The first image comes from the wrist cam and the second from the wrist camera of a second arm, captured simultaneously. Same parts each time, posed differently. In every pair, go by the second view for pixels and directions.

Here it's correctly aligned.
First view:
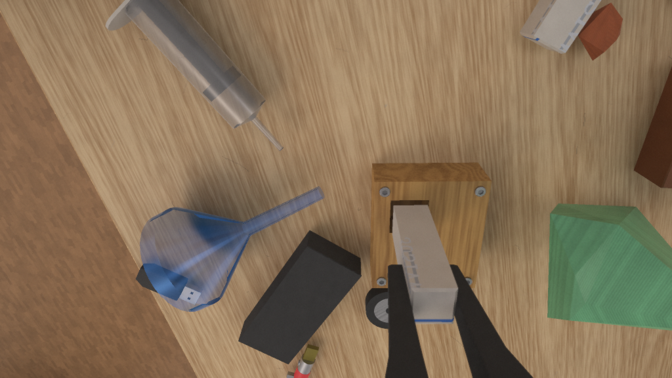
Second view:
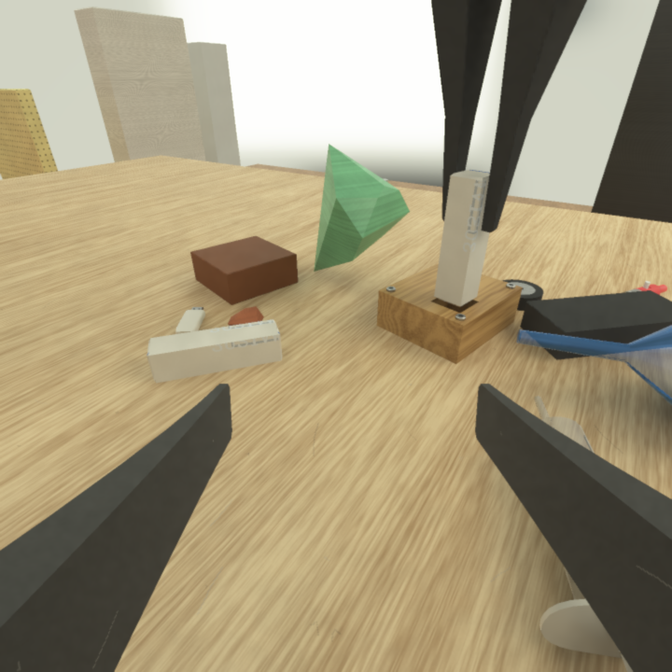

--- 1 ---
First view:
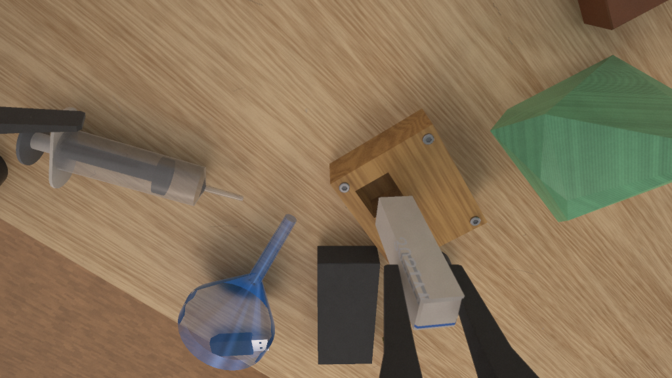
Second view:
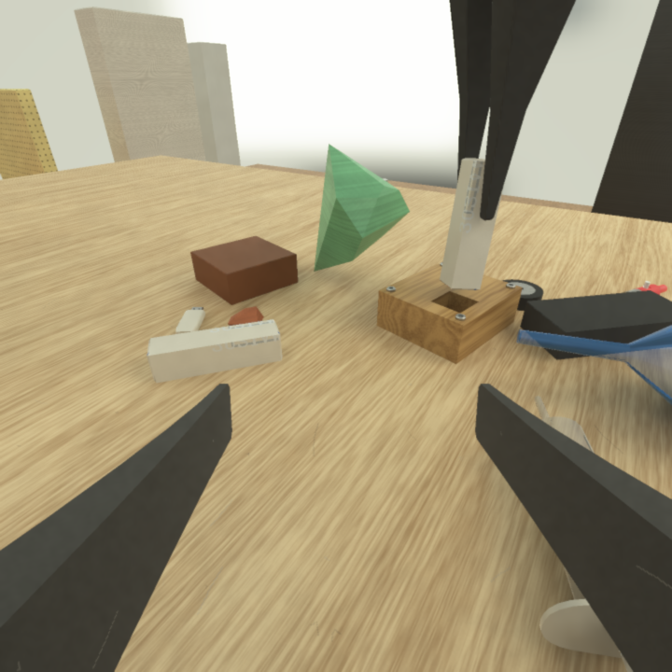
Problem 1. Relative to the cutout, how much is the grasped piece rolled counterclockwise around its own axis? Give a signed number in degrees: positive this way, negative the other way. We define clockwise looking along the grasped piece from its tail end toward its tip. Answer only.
-35
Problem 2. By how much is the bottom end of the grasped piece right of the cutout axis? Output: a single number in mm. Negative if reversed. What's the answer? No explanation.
0.9
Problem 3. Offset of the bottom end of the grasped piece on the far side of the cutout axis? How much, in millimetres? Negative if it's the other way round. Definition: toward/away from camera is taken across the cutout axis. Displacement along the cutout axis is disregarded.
7.1
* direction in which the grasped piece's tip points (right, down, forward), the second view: [-0.08, 0.91, 0.40]

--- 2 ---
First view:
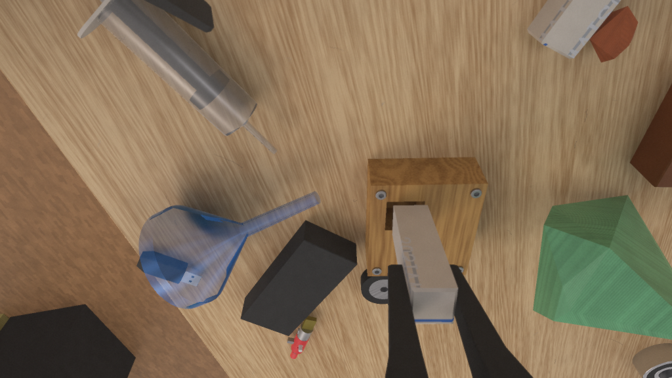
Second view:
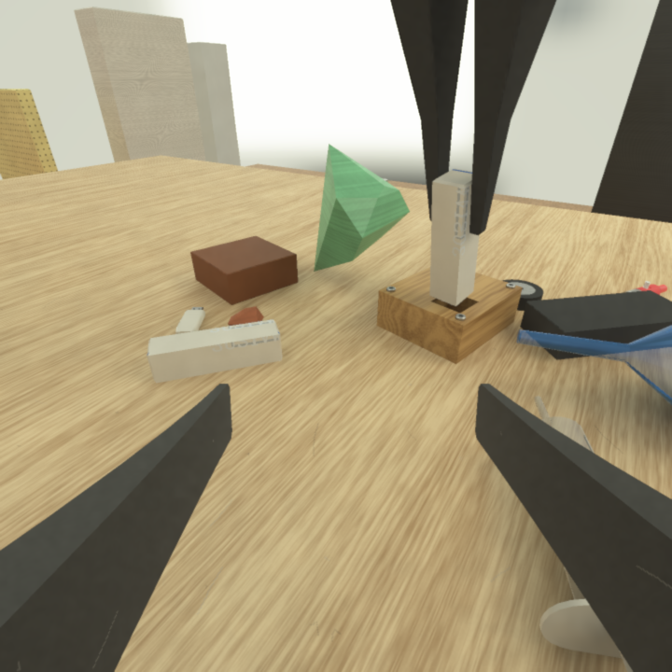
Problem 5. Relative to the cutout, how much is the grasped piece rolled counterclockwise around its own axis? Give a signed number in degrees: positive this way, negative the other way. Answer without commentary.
0
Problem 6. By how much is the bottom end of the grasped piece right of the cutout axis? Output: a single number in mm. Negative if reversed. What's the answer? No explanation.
-2.5
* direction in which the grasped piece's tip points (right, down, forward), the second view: [0.13, 0.75, 0.64]

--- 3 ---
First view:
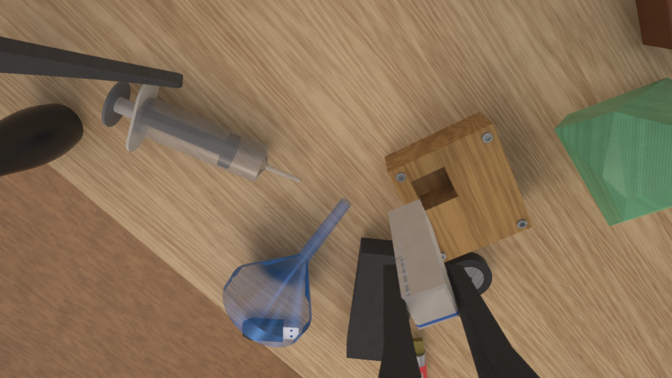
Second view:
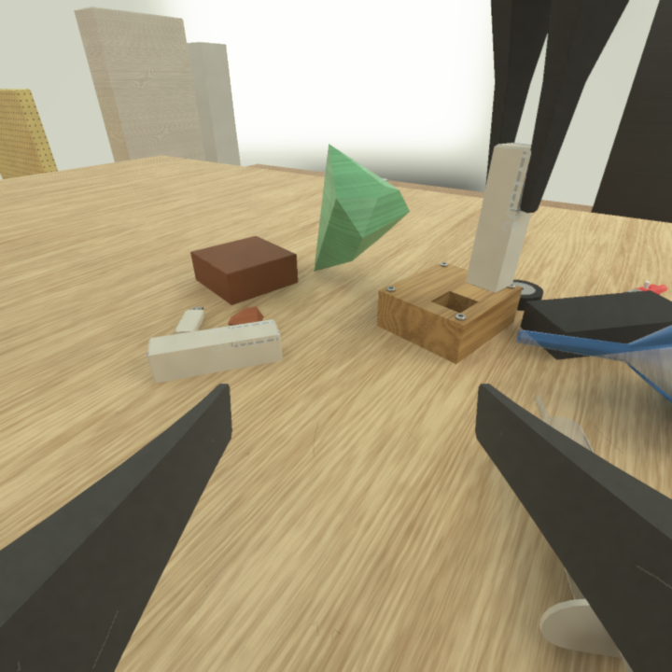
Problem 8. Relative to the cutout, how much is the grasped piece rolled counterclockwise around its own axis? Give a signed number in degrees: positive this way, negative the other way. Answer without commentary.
-1
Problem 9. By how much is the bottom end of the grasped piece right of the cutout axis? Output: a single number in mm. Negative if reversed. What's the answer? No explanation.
16.7
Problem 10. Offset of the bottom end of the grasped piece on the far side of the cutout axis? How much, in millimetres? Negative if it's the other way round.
-7.0
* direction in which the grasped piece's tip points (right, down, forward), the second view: [-0.03, 0.86, 0.52]

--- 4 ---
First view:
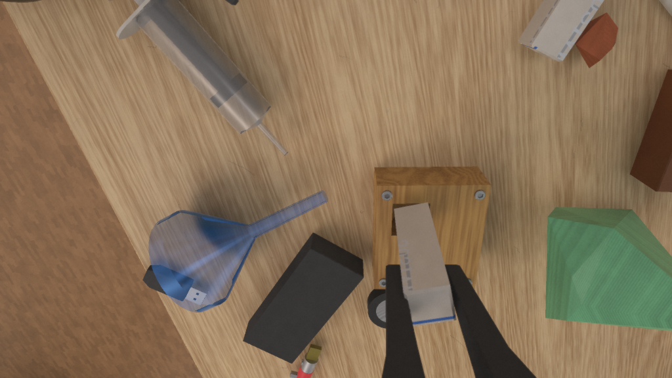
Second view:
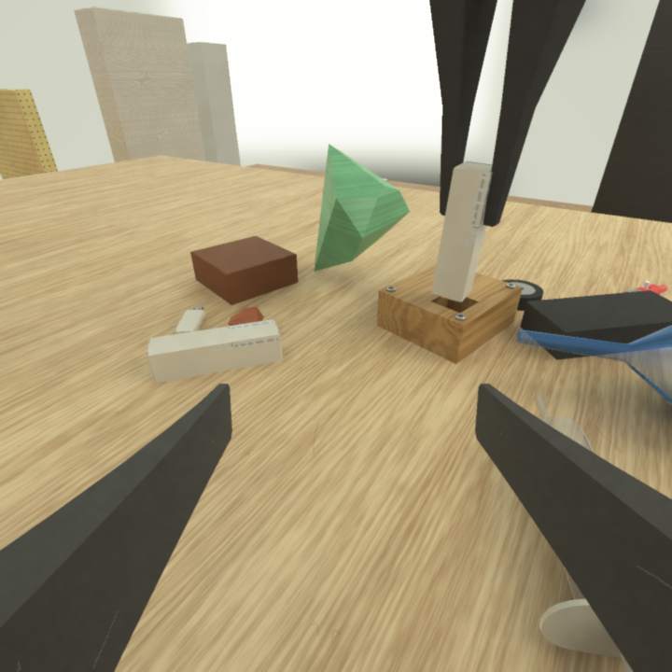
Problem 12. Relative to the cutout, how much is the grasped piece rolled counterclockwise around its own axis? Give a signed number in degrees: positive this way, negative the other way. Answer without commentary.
14
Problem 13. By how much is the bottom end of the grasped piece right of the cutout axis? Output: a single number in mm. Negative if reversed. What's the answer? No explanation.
-2.7
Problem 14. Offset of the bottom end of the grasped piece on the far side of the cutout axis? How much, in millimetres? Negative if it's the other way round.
-3.6
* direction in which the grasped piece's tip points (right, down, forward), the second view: [-0.03, 0.83, 0.56]
